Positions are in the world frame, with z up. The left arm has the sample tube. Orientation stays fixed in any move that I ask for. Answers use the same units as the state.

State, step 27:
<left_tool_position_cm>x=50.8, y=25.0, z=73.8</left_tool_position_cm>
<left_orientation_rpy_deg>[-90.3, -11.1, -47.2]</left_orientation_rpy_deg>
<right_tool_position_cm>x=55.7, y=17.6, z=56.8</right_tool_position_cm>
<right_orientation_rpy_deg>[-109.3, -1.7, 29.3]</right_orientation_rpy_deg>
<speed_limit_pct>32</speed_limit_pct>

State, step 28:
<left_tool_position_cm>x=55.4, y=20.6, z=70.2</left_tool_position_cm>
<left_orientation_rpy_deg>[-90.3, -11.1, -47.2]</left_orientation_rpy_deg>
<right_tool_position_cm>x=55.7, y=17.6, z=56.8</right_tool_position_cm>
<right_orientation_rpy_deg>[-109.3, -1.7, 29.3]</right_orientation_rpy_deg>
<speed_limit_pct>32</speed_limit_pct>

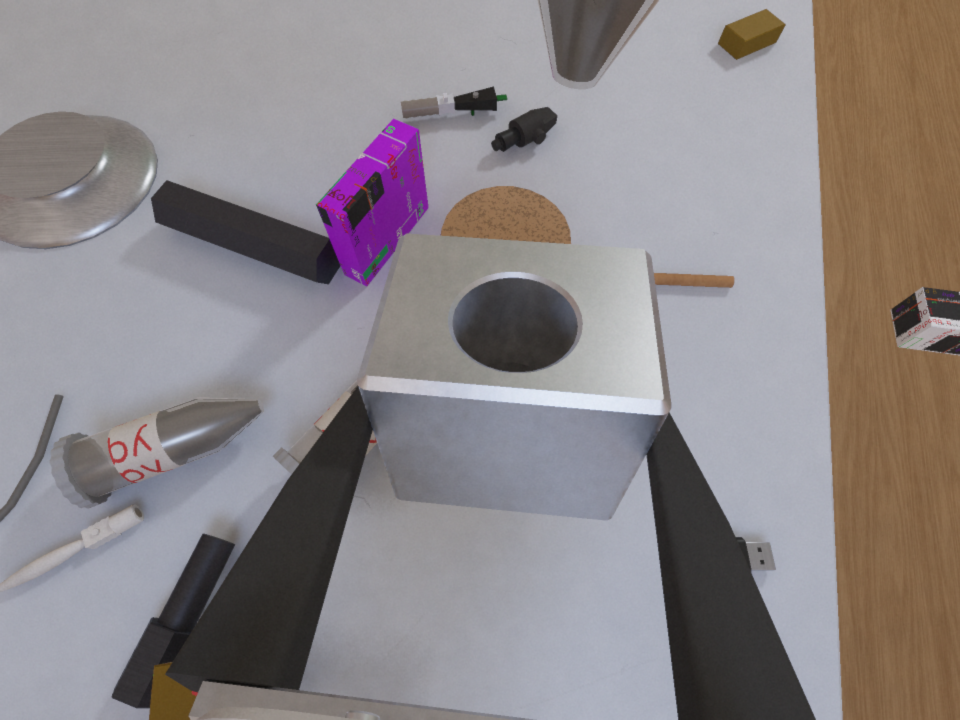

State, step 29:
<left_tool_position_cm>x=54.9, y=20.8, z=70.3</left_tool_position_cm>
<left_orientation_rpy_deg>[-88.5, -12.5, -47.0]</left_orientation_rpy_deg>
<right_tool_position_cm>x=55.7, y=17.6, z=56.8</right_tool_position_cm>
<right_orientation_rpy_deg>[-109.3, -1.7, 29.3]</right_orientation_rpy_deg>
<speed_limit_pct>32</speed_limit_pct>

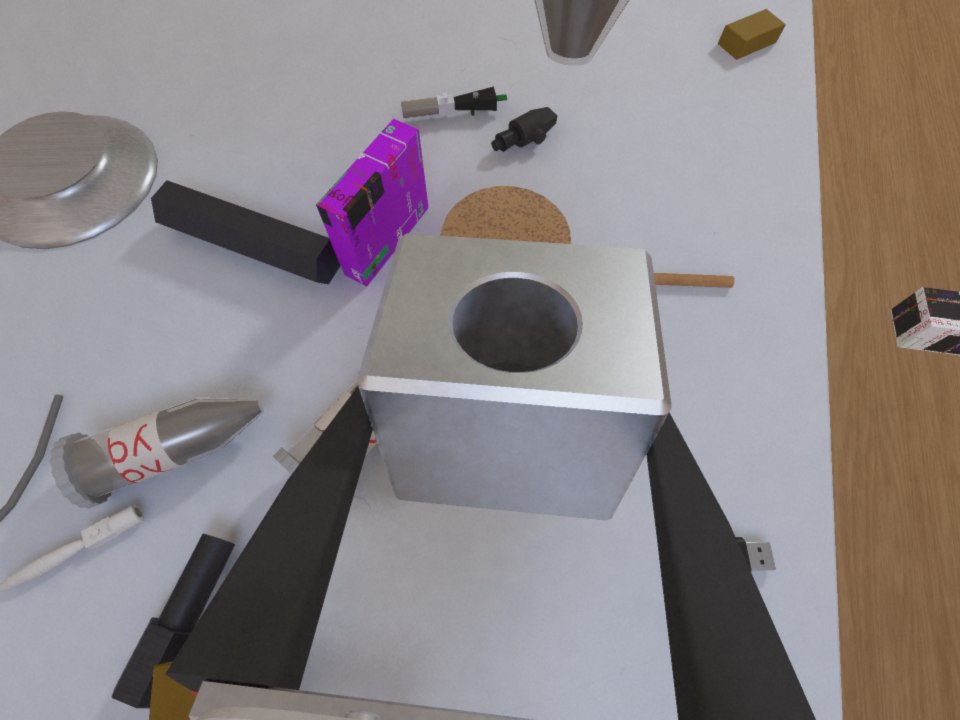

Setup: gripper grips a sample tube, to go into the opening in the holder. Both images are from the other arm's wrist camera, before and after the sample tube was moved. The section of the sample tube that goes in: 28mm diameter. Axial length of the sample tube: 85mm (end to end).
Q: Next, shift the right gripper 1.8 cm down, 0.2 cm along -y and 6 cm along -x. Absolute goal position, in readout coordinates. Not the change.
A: x=49.7, y=17.4, z=55.0
